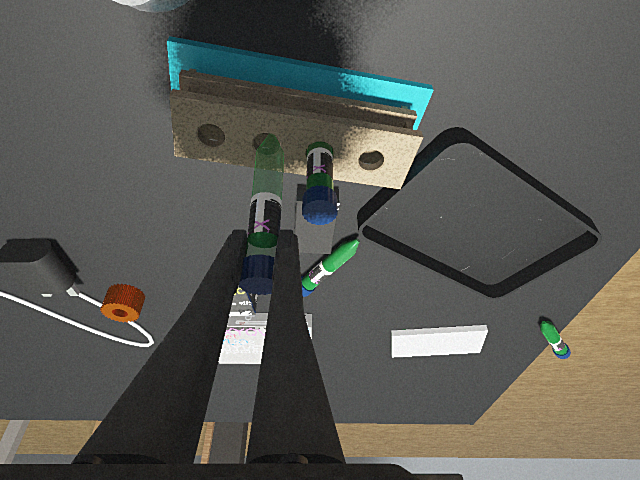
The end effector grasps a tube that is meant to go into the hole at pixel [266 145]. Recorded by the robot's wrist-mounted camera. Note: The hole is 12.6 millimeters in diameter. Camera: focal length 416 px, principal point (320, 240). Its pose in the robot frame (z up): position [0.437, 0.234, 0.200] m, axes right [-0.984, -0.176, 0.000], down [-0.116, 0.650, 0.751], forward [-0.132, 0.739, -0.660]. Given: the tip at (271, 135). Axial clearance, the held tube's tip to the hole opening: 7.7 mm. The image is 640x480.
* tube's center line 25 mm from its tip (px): (268, 180)
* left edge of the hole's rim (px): (253, 142)
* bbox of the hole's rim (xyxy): [253, 133, 279, 155]
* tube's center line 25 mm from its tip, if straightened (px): (266, 172)
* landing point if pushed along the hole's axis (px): (273, 125)
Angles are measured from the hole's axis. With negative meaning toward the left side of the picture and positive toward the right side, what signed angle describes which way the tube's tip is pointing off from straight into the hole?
-2.2°
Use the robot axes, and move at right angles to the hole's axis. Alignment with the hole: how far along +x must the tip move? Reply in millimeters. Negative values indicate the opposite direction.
2.1
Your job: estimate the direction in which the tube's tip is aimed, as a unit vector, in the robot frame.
[0.03, -0.18, -0.98]
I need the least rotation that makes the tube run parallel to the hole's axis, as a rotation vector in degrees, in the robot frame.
[10, 2, 0]
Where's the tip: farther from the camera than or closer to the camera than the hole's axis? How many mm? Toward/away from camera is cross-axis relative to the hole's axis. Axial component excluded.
11.1 mm closer
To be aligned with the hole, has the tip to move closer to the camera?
no
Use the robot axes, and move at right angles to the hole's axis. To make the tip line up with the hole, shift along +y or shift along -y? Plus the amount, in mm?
11.1 mm +y
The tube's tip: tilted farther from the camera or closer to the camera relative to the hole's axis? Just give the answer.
closer
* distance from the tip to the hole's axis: 11.2 mm
